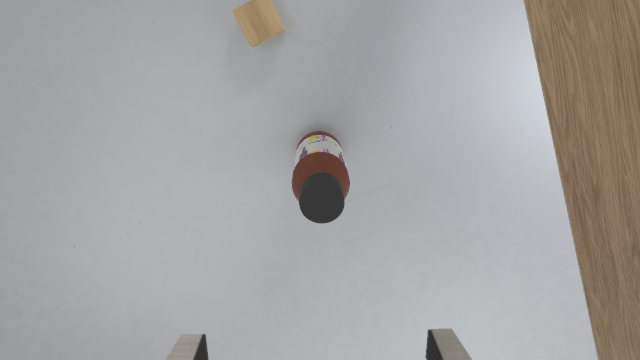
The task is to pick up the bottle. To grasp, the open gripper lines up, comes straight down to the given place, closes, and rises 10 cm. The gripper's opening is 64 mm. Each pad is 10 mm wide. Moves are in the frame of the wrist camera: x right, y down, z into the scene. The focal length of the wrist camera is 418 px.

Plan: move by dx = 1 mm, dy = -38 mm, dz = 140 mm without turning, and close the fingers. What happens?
It's held firmly, and lifts cleanly.
